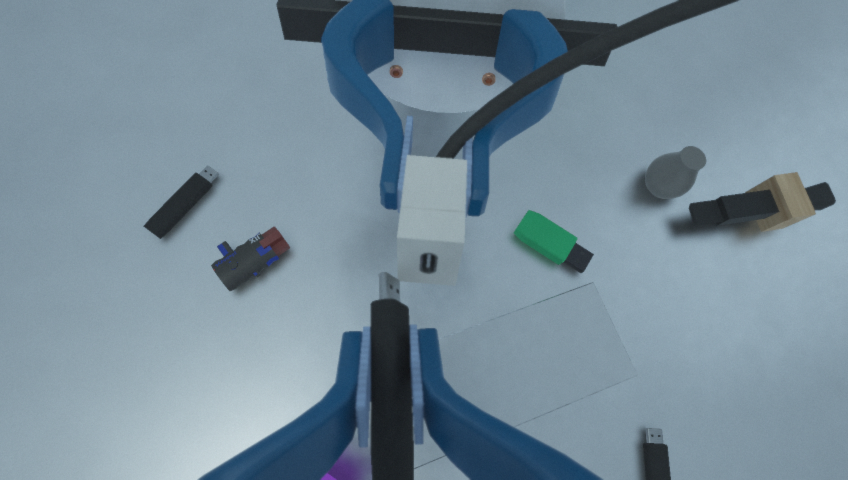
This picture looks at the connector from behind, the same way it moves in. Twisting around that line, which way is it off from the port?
Counterclockwise.
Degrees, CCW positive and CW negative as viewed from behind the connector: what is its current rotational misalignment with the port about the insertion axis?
25°
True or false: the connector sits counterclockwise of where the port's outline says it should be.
True.
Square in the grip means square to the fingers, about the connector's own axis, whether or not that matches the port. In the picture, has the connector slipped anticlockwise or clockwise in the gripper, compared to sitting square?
anticlockwise
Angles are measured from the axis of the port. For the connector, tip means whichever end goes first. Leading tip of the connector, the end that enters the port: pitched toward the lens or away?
Toward the lens
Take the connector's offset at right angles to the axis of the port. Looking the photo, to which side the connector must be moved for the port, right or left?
Right
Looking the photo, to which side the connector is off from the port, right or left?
Left
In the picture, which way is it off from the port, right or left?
left
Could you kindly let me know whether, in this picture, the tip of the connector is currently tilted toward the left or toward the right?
The tip is tilted toward the left.
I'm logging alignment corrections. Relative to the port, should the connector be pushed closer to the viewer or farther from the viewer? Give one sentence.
It should be pushed closer to the viewer.
